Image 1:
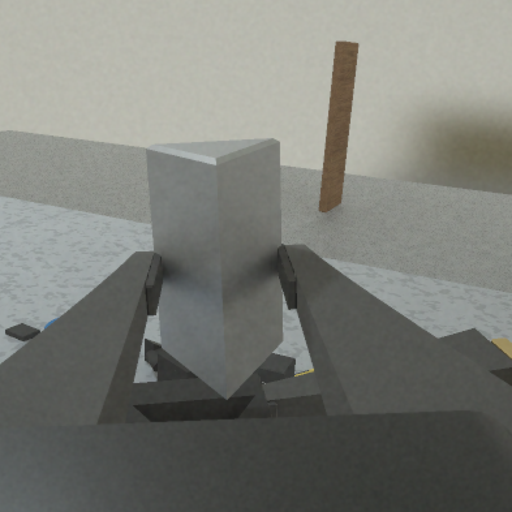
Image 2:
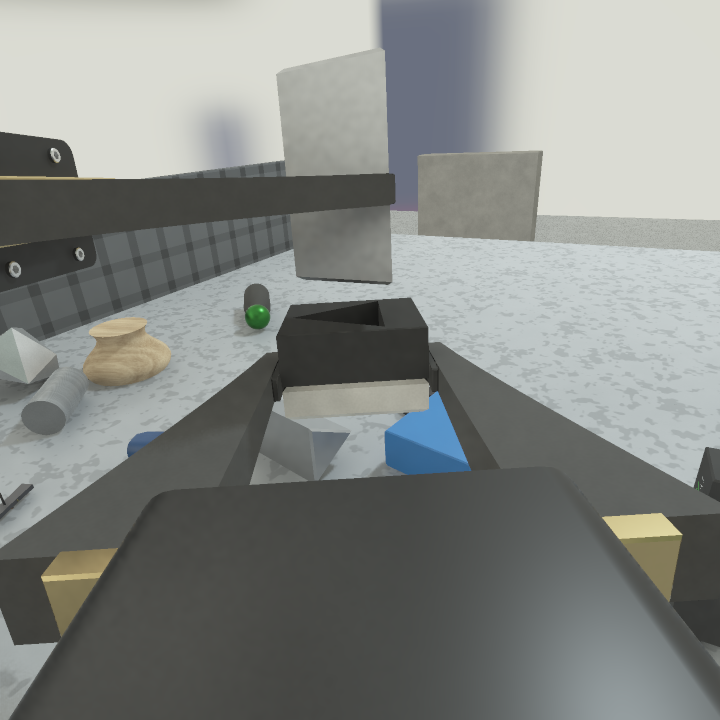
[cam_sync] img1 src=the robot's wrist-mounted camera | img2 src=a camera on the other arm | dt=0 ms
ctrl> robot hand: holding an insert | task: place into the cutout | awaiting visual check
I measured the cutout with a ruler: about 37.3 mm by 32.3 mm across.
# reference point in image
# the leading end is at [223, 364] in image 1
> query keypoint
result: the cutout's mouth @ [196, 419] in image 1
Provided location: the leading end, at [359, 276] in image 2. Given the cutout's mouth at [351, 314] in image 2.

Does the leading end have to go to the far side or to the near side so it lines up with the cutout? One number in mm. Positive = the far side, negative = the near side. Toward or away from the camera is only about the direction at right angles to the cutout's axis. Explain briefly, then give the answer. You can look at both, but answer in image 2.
Image 2: leading end at [359, 276], cutout at [351, 314]
Image 1: leading end at [223, 364], cutout at [196, 419]
Let g be the gap along the axis, d the offset away from image 2's camera, and s the offset to the right in image 2
s ≈ 3.5 mm
In image 2 it looks 12.3 mm out along the axis: 0.97 g + 0.25 d = 12.3
In image 1 it looks 8.8 mm across the axis (right is positive): -1.0 d - 0.01 s = 8.8
Solving: g = 15.0 mm, d = -8.8 mm
=> 8.8
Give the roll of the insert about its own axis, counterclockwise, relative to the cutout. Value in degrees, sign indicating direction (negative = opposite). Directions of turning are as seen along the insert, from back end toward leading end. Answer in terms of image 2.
-3
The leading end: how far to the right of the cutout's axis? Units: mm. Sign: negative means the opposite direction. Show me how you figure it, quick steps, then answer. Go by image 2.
Leading end at [359, 276], cutout at [351, 314]
Gap along the axis ≈ 15.0 mm
Pushed straight in, it lands at [361, 320]
Its miss has a component of 9.8 px right
Scale that way ≈ 2.82 px/mm
Offset = 9.8 / 2.82 = 3.5 mm
=> 3.5
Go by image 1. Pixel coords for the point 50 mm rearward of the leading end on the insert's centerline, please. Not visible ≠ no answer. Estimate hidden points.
[215, 192]
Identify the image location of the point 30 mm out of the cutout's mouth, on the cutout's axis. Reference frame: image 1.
[190, 323]
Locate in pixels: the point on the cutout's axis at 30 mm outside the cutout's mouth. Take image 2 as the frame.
[346, 229]
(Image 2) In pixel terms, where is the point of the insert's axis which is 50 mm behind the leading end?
[349, 110]
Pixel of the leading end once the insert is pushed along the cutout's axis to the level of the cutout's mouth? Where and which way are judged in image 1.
[226, 410]
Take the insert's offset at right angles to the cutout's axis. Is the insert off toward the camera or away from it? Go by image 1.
away
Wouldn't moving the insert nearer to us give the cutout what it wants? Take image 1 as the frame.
Yes
